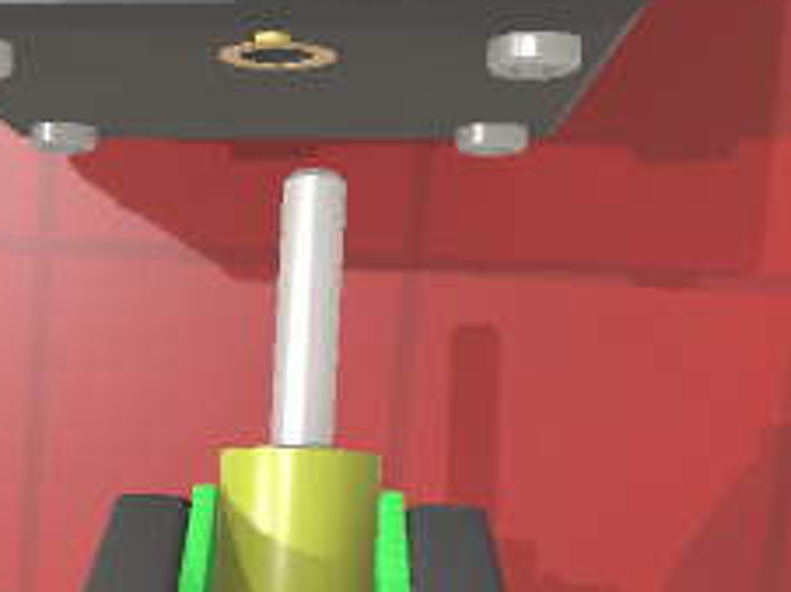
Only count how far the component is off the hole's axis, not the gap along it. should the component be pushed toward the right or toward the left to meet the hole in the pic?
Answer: toward the left

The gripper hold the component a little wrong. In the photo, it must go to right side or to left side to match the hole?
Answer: Left side

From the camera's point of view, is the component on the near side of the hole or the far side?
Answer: The far side.

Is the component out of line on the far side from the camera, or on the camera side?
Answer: On the far side from the camera, 3.5 mm.

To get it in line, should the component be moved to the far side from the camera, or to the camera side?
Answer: To the camera side, 3.5 mm.

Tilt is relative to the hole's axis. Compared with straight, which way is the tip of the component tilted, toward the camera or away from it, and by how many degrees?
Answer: Away from the camera, 7°

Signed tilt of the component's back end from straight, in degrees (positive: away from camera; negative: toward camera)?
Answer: -7°
